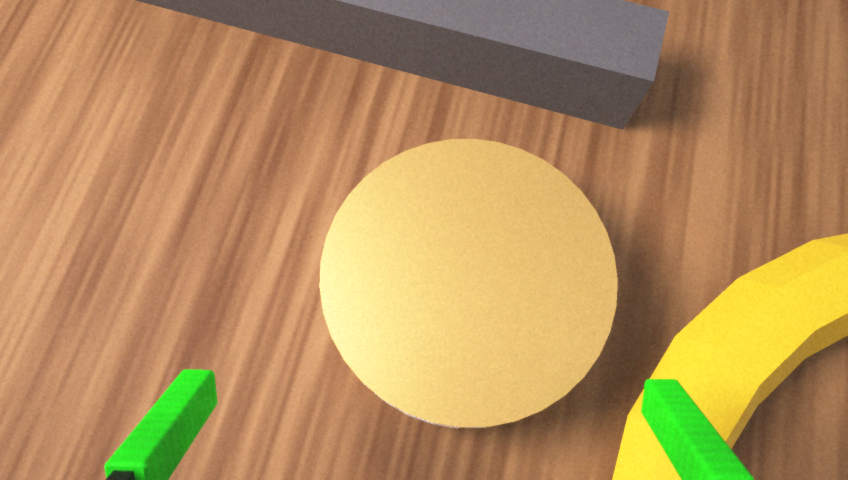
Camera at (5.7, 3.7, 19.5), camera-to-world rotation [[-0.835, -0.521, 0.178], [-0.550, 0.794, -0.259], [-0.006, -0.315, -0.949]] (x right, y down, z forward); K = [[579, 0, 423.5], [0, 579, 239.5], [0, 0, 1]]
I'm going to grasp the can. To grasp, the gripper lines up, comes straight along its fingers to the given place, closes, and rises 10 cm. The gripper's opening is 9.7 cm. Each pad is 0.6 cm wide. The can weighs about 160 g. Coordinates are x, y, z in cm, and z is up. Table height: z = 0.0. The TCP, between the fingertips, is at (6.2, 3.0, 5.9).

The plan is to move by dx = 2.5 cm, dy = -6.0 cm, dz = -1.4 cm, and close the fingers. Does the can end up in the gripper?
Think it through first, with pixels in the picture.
Open fingertips: (301, 161) and (640, 167)
Their height above the table: 4.4 cm
Way in: clear.
Between the pads: nothing. They close 0.9 cm short of it.
Answer: No.
